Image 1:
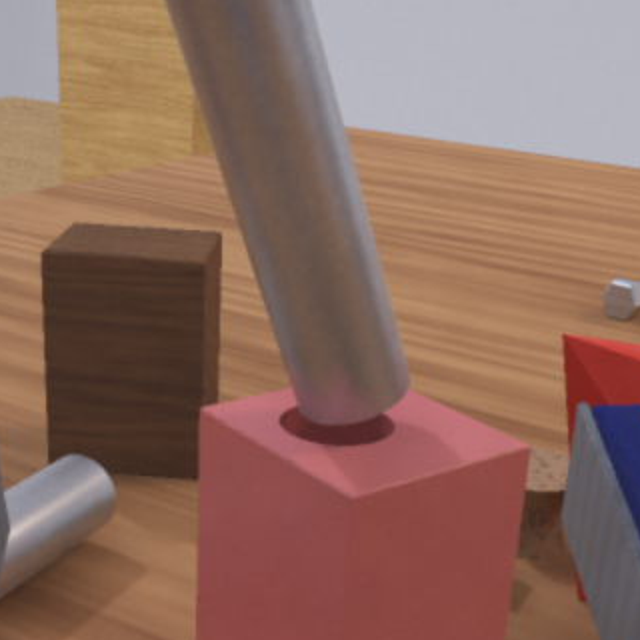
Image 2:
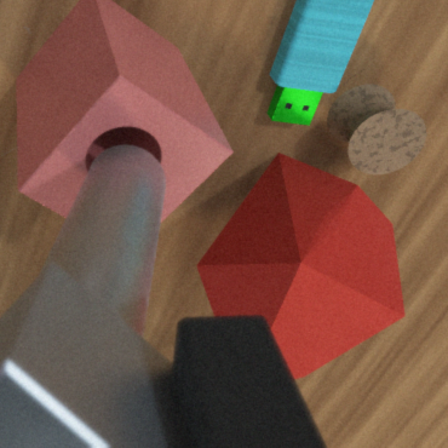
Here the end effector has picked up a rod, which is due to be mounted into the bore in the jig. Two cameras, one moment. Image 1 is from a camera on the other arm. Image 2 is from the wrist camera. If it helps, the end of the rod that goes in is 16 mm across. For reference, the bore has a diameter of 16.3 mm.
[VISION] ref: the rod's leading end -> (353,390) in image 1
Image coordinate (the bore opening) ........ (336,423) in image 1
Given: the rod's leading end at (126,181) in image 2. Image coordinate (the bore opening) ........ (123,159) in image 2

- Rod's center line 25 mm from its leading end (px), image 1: (305,229)
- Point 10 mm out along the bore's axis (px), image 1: (341,355)
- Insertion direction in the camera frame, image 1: [-0.04, 0.91, 0.40]
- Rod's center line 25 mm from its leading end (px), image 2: (110,235)
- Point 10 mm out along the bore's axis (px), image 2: (131,188)
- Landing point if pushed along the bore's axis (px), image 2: (123,167)
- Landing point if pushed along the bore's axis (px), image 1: (351,425)
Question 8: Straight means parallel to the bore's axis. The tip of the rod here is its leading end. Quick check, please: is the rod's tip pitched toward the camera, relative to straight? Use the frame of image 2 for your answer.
No
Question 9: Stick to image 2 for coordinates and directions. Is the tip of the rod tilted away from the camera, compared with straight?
Yes
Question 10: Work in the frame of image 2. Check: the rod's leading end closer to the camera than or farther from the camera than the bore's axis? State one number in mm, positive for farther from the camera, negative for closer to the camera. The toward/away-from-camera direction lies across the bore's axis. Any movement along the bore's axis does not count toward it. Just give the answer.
2
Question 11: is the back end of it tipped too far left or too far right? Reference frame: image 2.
left
